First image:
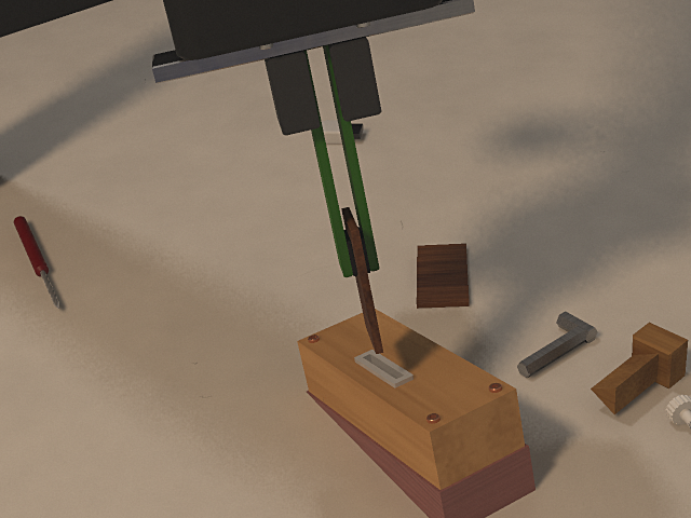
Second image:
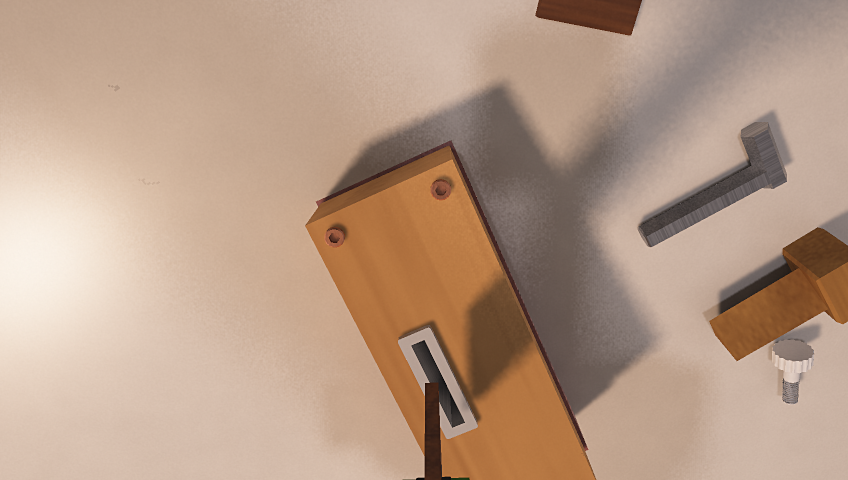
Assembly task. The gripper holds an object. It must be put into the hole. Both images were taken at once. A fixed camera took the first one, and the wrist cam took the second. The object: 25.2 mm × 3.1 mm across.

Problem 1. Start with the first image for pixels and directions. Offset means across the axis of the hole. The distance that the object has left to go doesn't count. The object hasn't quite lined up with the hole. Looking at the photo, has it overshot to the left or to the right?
It has overshot to the left.

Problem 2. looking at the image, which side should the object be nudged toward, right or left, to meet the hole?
right

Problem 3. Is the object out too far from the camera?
No

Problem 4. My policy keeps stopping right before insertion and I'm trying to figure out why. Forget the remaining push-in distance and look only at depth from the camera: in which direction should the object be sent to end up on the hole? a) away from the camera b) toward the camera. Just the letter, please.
a

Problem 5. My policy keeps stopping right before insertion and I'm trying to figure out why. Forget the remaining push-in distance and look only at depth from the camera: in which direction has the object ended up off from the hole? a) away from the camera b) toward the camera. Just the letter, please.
b

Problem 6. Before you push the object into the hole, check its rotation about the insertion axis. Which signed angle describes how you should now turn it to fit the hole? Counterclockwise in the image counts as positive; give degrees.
+22°
